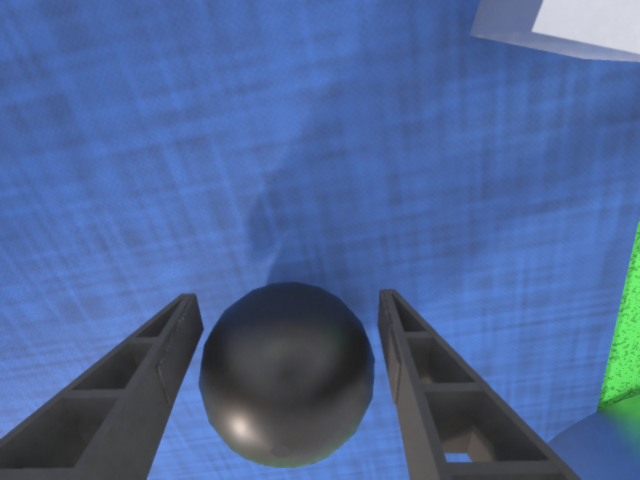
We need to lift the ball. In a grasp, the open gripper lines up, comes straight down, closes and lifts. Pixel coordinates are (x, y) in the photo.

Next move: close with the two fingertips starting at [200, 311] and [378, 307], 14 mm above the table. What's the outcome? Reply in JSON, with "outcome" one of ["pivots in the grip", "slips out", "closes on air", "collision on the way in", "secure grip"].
{"outcome": "secure grip"}

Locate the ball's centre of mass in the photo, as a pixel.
[288, 367]
